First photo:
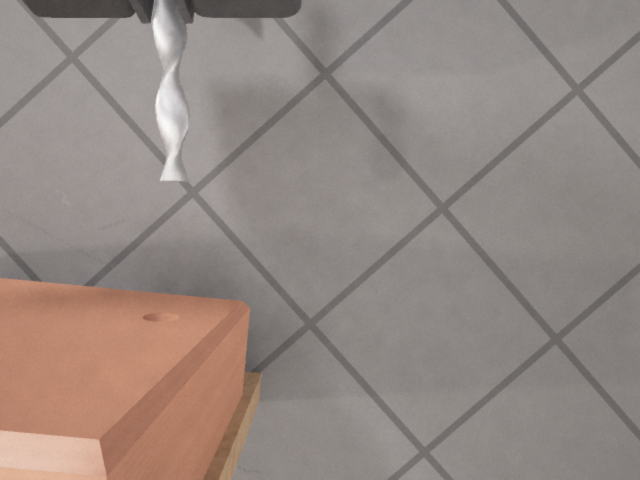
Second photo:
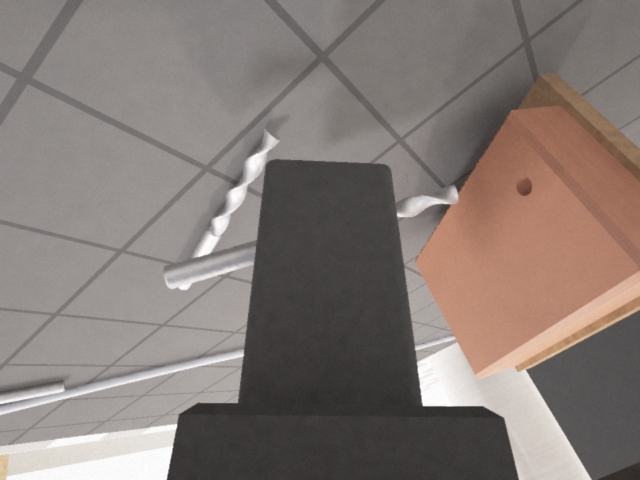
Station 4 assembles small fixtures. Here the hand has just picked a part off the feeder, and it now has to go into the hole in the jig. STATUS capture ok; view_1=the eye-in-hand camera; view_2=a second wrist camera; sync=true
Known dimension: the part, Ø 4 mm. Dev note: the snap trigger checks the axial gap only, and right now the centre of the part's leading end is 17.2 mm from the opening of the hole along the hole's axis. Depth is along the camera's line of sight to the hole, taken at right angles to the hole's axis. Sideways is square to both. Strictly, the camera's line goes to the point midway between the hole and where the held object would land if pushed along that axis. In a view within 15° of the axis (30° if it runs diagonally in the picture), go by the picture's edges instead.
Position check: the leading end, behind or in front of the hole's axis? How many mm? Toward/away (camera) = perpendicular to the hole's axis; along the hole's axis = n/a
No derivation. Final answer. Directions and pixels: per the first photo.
Behind, 1.2 mm

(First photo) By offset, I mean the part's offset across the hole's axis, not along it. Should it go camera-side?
Yes.

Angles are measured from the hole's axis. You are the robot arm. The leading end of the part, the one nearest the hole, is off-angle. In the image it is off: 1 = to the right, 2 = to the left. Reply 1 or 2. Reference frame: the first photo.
1

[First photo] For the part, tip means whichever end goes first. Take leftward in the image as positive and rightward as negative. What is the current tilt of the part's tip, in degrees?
-6°

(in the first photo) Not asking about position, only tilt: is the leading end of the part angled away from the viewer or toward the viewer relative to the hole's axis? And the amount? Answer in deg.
Away, 1°

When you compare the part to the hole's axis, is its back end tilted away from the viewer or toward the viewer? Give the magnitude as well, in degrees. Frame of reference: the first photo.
Toward, 1°
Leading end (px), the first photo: (175, 181)
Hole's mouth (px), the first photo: (161, 317)
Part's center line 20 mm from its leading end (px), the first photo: (169, 16)
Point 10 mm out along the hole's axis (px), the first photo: (167, 237)
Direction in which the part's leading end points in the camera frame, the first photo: [0.00, 1.00, 0.09]
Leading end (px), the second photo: (454, 193)
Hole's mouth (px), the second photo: (523, 186)
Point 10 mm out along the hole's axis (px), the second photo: (486, 192)
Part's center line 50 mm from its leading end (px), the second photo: (210, 265)
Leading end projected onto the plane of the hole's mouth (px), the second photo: (520, 182)
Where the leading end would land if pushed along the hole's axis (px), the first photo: (164, 314)

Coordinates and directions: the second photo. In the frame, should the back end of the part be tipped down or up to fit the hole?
up

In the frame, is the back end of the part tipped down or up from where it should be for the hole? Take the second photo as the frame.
down
